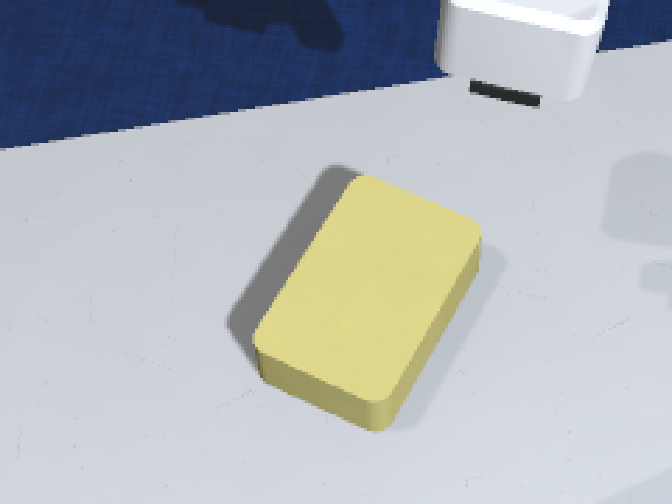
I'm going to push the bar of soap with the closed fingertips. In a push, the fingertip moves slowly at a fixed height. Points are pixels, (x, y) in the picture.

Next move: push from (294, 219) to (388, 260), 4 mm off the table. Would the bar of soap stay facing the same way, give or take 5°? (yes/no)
no
